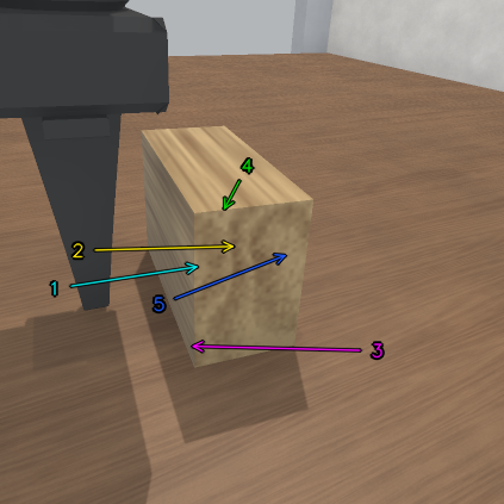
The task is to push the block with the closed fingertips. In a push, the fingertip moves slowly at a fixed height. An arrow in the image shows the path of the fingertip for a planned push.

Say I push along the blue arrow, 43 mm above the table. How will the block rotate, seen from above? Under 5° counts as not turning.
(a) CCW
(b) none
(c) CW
a
